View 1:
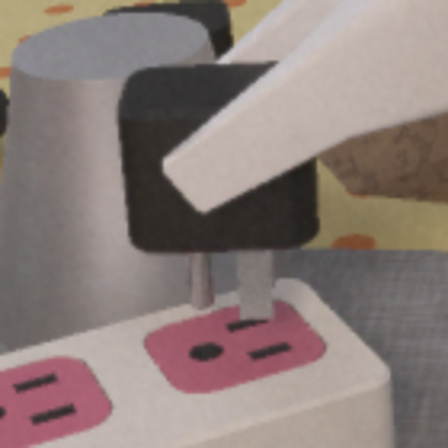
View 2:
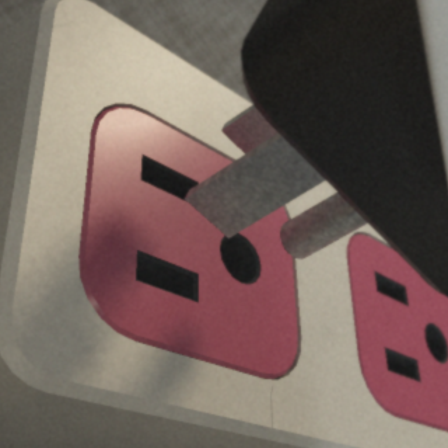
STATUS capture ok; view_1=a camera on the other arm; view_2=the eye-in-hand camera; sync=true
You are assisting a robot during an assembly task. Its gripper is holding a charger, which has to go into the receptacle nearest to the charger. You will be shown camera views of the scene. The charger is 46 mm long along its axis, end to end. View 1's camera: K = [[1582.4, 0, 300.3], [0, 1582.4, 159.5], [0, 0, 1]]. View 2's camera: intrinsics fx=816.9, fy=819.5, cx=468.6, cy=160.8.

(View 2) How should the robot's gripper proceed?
Turn the charger 24° counterclockwise, as seen from its rear end. Then guide it straight in.
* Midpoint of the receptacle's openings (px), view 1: (234, 343)
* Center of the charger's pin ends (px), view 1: (232, 303)
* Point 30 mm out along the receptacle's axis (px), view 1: (218, 206)
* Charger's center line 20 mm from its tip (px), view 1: (225, 211)
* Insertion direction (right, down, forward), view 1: [0.08, 0.91, 0.40]
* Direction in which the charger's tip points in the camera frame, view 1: [0.05, 0.92, 0.39]
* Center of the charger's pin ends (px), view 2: (256, 209)
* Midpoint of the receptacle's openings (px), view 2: (204, 242)
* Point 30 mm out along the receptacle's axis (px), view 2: (409, 128)
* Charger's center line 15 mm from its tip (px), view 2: (356, 149)
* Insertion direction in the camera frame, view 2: [-0.83, 0.43, 0.35]
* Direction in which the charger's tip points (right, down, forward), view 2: [-0.81, 0.45, 0.37]
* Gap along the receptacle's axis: 0.9 cm
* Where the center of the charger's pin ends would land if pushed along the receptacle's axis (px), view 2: (201, 240)
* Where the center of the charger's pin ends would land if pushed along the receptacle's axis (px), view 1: (236, 343)
